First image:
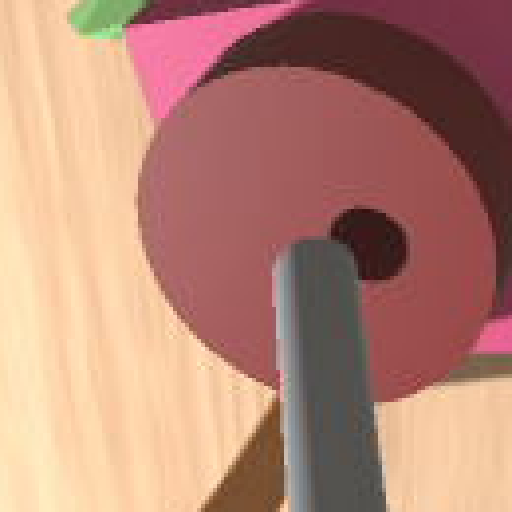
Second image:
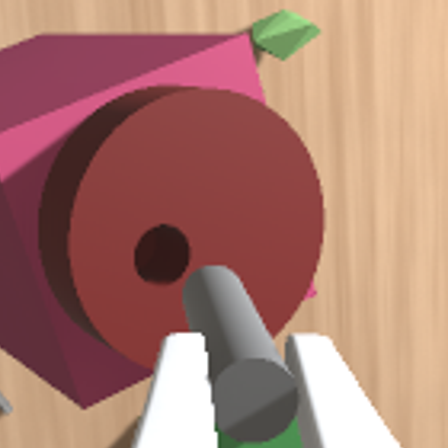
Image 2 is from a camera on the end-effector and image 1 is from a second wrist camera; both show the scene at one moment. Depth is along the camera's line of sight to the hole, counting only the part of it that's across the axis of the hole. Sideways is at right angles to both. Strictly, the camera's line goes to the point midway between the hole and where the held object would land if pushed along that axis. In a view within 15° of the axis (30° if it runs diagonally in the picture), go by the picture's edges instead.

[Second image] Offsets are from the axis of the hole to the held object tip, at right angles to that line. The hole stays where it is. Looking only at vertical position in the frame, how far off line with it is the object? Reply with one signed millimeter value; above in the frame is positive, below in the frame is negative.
-3 mm
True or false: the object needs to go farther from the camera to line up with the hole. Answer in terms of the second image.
False
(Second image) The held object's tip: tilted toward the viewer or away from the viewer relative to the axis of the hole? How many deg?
22.4° away
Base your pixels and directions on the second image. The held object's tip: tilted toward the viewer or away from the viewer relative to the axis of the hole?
Away
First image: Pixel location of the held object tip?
(314, 273)
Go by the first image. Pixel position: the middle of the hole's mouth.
(367, 245)
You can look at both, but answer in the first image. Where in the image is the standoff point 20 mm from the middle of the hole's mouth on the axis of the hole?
(313, 331)
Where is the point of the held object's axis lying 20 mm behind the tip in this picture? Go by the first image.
(324, 379)
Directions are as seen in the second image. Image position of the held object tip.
(212, 295)
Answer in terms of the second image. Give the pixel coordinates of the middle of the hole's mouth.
(162, 255)
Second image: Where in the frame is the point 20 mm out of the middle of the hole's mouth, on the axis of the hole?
(217, 276)
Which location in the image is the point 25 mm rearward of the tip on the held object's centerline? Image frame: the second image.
(226, 330)
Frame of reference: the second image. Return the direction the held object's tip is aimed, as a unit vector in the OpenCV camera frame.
[-0.01, -0.25, 0.97]
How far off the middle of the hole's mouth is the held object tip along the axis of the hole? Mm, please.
15 mm
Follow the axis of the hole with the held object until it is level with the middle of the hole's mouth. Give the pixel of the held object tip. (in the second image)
(173, 279)
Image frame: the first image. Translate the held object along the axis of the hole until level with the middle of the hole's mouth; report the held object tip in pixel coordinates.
(354, 211)
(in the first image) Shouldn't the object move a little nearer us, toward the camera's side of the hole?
No
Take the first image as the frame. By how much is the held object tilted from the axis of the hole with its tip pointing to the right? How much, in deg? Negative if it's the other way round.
-22.2
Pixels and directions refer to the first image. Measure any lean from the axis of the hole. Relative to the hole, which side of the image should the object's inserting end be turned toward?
Right
